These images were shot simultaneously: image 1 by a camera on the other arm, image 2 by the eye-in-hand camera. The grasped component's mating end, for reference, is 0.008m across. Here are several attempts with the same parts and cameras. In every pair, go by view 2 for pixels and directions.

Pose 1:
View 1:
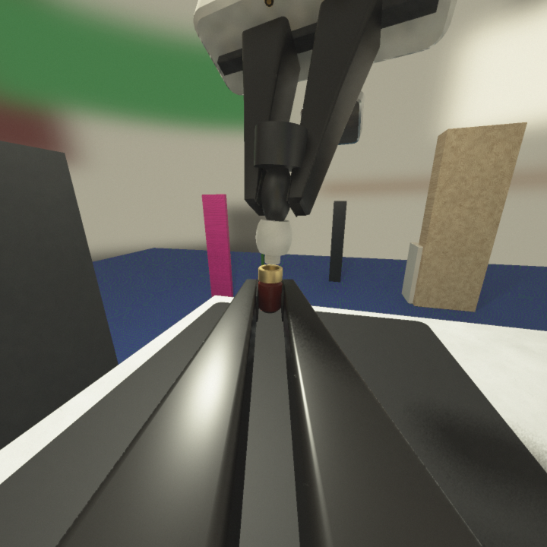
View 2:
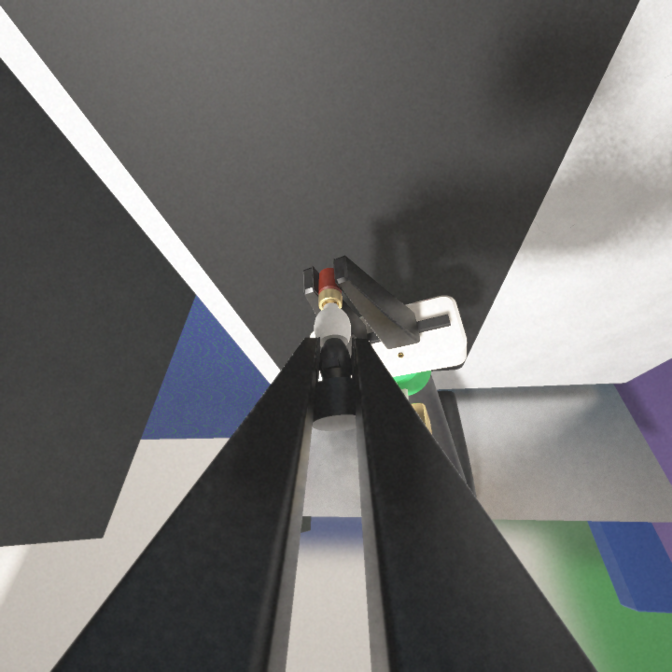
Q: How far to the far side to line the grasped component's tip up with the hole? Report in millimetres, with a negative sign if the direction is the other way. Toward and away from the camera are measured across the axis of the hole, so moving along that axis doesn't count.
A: 1.5
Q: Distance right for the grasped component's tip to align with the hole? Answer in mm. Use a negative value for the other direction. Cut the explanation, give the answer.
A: -0.2
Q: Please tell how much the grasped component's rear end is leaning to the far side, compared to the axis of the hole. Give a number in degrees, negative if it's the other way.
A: 0.1

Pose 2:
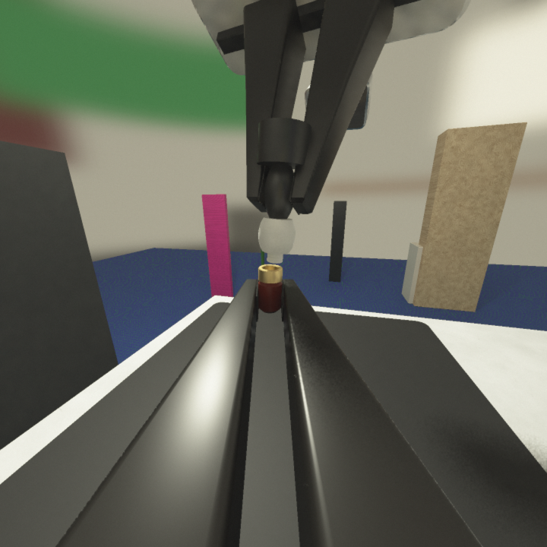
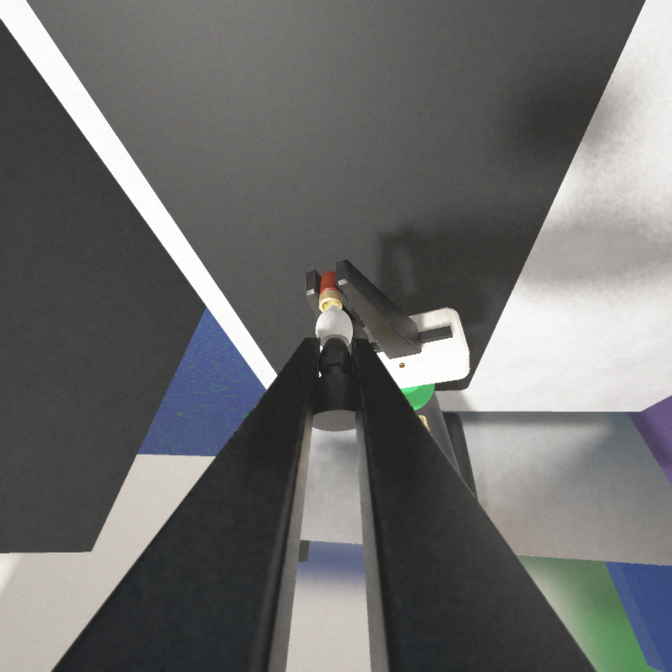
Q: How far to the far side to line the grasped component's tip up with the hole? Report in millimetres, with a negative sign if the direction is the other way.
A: 1.3
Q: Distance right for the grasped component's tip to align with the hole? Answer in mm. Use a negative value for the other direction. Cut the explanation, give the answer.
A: -1.7
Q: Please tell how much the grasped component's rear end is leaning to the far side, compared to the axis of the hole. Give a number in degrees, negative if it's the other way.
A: -0.2

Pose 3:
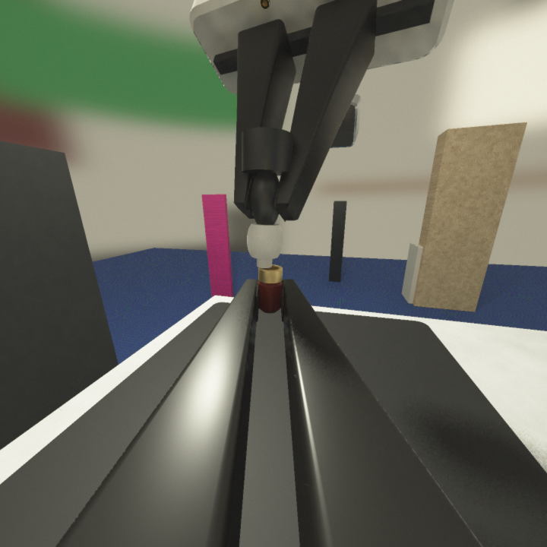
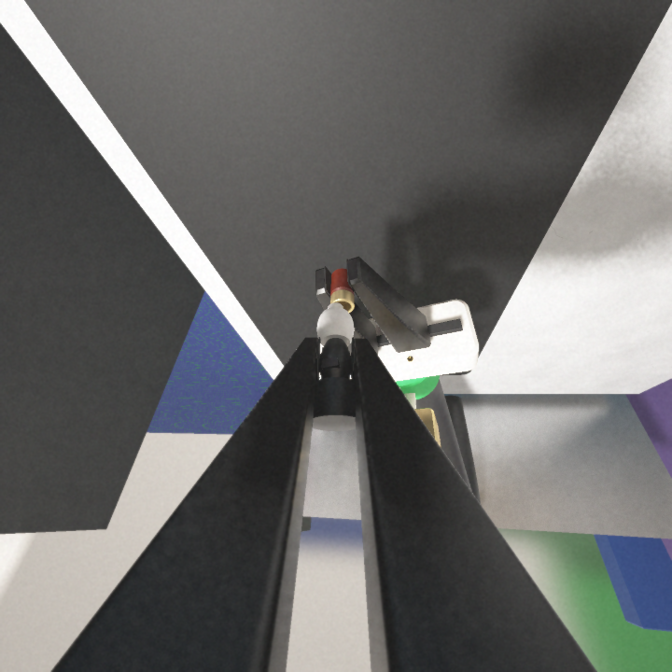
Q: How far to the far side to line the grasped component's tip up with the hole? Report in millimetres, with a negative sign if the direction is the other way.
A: 0.1
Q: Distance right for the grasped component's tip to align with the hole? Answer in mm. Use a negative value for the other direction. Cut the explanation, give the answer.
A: 3.6
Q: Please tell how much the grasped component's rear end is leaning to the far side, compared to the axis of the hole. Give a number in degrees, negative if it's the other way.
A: 0.0
